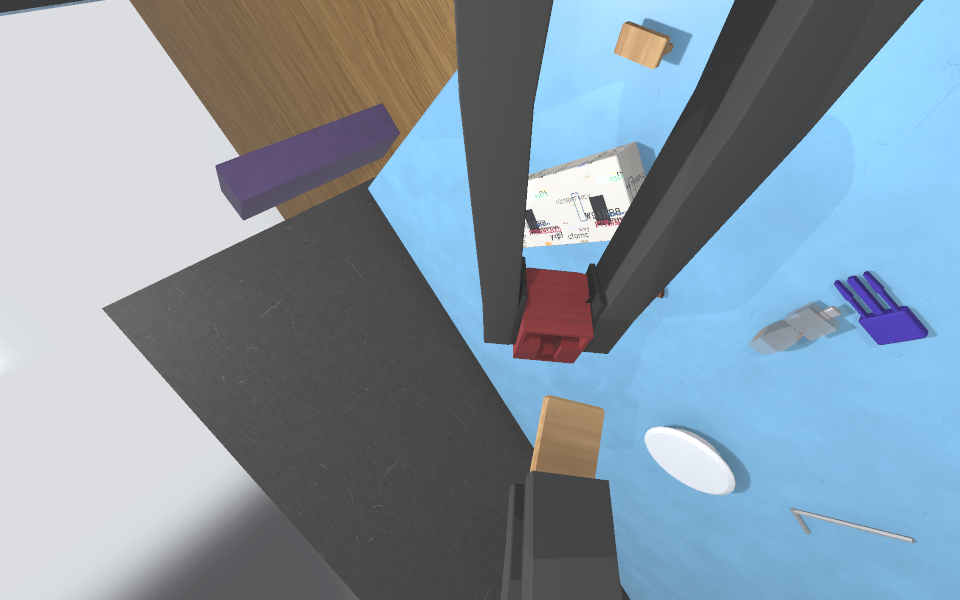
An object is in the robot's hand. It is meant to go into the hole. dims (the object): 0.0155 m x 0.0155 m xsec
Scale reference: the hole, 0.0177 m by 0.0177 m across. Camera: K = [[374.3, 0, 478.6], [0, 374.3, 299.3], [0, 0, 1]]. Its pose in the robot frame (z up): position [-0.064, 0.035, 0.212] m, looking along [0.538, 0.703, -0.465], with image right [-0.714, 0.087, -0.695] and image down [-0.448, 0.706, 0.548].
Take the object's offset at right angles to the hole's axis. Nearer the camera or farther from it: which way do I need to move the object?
Nearer the camera.

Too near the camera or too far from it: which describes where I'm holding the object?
Too far from it.

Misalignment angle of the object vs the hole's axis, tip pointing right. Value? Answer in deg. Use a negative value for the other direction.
13

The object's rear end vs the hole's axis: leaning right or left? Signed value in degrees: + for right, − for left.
-13

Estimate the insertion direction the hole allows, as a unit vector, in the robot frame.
[0.62, -0.22, -0.76]

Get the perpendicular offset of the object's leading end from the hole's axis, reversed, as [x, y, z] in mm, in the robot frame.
[3.5, -1.4, 3.2]

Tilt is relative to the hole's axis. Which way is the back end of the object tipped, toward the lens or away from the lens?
Away from the lens

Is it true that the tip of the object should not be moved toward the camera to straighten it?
Yes

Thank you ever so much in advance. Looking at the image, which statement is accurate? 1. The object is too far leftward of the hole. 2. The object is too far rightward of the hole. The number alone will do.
2

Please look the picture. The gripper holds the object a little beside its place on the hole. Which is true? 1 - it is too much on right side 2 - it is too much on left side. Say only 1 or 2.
1

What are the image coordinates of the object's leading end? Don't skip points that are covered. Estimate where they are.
(568, 400)

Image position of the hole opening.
(550, 348)

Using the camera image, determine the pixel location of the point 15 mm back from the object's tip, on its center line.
(559, 454)

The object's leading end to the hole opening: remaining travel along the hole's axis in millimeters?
15.7 mm

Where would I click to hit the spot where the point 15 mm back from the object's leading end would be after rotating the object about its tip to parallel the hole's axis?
(572, 456)

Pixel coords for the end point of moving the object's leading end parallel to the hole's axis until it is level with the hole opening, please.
(565, 350)
